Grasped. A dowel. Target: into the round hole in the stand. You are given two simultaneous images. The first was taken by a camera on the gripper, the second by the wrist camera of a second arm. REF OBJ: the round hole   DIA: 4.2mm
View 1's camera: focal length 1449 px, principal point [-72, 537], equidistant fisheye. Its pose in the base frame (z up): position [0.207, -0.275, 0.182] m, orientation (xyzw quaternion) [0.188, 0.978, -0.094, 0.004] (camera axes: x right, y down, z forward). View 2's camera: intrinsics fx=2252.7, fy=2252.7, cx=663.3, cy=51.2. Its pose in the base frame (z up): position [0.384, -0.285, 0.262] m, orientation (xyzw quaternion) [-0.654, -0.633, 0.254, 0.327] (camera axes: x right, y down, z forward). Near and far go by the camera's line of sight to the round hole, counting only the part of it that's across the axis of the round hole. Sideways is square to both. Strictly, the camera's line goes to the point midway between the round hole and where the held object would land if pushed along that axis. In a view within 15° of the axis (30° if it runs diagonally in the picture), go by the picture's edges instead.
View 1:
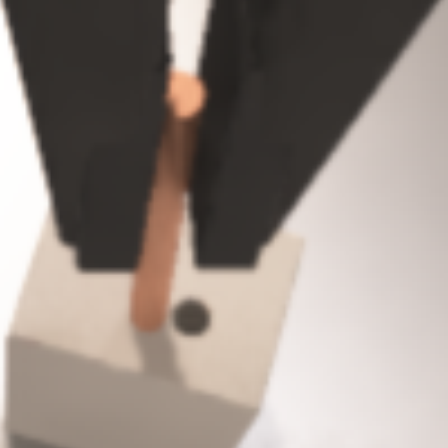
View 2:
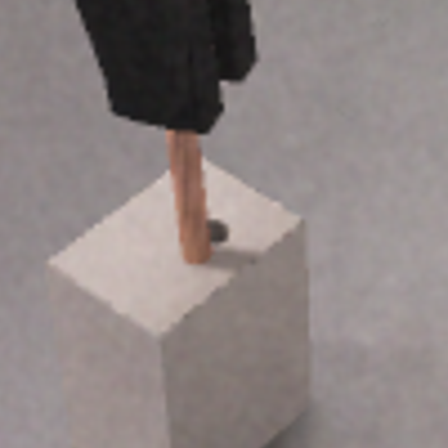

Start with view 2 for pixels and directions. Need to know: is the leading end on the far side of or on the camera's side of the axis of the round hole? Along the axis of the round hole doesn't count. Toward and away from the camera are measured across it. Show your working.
View 2: leading end at [197, 253], round hole at [214, 231]
View 1: leading end at [147, 314], round hole at [191, 317]
Let g be the gap along the axis, d the offset away from view 2's camera, and s the offset to the right in view 2
s ≈ -2.5 mm
In view 2 it looks -2.7 mm out along the axis: 0.7 g + 0.72 d = -2.7
In view 1 it looks -4.4 mm across the axis (right is positive): 0.61 d + 0.79 s = -4.4
Solving: g = 0.2 mm, d = -4.0 mm
=> camera's side
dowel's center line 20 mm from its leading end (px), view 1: [157, 243]
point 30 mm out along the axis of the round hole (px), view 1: [236, 203]
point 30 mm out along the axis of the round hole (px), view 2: [202, 66]
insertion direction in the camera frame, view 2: [-0.08, 0.75, 0.66]
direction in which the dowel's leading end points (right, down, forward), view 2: [-0.06, 0.71, 0.70]
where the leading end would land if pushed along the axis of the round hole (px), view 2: [197, 255]
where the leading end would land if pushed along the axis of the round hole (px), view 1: [147, 315]
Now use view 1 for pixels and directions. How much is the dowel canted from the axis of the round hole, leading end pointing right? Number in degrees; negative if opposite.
3
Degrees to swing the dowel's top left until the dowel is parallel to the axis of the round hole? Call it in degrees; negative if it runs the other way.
-3
